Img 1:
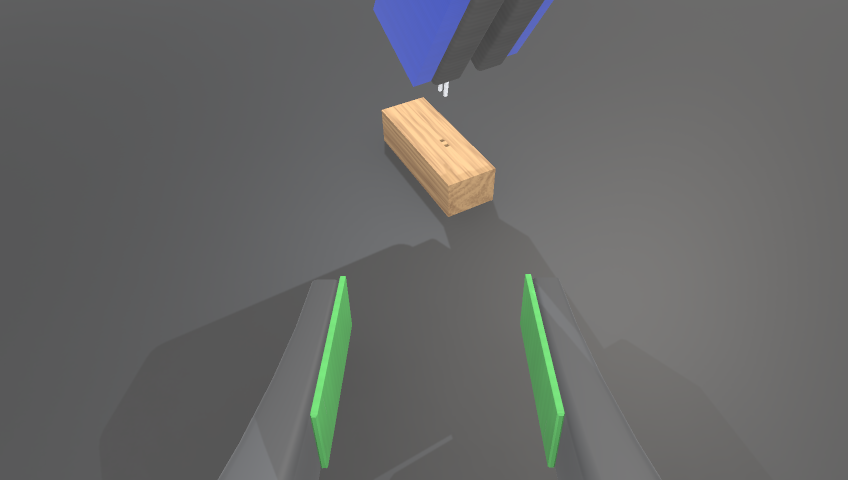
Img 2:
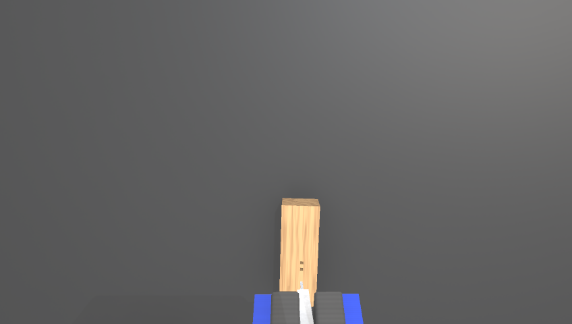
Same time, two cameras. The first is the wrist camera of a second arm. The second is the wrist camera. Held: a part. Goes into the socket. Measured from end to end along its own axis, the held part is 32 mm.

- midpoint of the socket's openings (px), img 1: (444, 142)
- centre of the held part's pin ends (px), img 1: (442, 93)
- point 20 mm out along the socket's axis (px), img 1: (444, 76)
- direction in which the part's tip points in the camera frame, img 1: [-0.06, 0.66, 0.75]
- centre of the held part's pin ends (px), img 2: (301, 285)
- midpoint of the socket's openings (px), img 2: (301, 266)
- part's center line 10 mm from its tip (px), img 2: (303, 303)
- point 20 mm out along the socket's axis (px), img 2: (303, 292)
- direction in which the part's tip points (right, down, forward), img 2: [-0.04, -0.23, 0.97]
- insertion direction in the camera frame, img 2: [0.00, -0.15, 0.99]
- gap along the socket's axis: 15.5 mm
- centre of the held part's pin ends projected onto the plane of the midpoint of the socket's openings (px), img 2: (300, 266)
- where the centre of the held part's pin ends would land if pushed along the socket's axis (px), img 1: (442, 143)

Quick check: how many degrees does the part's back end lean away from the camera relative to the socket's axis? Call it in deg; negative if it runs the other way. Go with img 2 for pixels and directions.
5

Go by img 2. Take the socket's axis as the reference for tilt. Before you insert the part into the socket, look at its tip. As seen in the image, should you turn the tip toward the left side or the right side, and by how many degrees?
The right side, 2 degrees

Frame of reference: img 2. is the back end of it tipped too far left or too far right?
right
